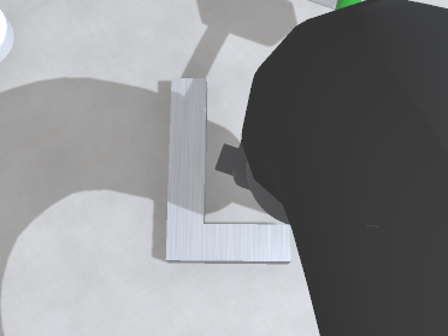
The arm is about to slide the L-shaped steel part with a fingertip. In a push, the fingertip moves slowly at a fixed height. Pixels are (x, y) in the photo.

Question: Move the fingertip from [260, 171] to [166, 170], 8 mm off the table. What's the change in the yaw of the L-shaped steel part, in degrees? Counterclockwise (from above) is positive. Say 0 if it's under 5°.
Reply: 24

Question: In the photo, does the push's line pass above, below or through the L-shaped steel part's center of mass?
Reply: Above it

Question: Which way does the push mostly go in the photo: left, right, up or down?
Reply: left
